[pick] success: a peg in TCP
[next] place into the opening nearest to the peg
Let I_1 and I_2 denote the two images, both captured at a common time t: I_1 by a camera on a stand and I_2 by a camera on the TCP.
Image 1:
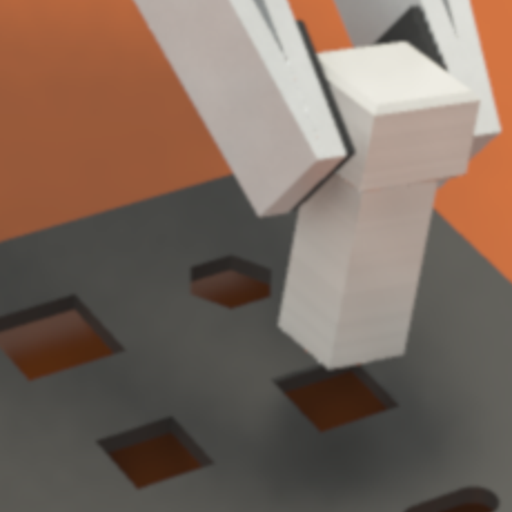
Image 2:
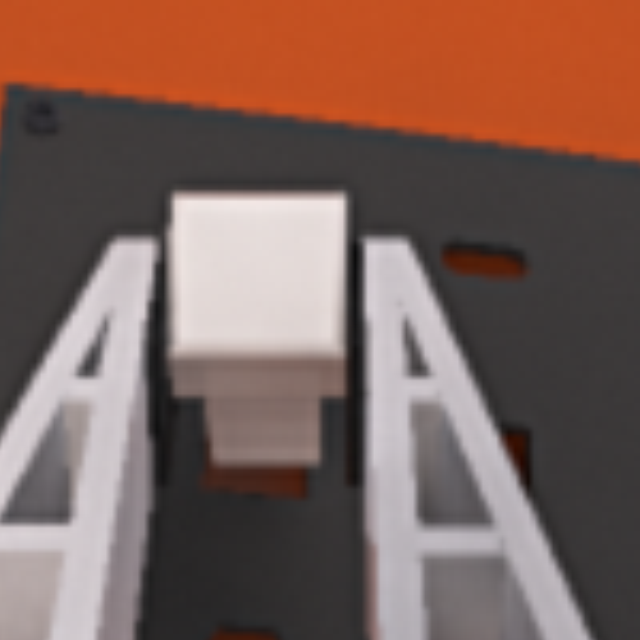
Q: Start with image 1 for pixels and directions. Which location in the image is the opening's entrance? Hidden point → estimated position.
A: x=337, y=392
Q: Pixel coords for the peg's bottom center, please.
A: x=340, y=342
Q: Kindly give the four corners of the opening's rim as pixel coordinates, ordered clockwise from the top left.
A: x=273, y=380, x=352, y=354, x=400, y=403, x=321, y=430
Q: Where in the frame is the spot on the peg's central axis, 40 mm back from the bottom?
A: x=390, y=79
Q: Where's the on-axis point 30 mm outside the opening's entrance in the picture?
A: x=349, y=213
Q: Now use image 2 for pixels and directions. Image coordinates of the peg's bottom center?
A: x=268, y=416
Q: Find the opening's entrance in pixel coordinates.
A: x=257, y=443
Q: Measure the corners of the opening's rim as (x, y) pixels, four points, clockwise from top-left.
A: x=208, y=391, x=311, y=401, x=307, y=497, x=202, y=486
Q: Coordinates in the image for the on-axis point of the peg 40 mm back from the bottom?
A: x=257, y=273
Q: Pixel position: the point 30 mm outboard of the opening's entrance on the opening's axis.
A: x=297, y=335
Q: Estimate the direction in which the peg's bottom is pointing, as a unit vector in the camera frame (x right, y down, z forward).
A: [0.00, 0.40, 0.92]
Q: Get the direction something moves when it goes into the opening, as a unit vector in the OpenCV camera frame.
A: [-0.17, 0.44, 0.88]
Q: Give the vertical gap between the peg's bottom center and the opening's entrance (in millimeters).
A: 8 mm
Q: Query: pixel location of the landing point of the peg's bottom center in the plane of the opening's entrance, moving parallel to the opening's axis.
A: x=257, y=444
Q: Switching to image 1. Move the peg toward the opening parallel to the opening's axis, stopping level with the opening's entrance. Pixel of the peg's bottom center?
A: x=336, y=391
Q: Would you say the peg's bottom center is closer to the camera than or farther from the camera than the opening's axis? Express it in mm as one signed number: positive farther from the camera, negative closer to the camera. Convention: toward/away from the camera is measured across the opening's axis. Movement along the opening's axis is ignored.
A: 0
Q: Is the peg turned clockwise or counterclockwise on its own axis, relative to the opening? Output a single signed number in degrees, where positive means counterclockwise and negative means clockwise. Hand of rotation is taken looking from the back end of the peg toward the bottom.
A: 2
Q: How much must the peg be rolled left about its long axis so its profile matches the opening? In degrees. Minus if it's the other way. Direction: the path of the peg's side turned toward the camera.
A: 2
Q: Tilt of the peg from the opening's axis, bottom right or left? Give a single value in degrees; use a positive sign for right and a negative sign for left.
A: -6
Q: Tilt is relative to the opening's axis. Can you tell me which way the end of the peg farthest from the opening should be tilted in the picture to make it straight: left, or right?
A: Left
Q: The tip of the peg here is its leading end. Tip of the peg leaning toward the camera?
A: Yes
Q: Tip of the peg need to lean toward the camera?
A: No
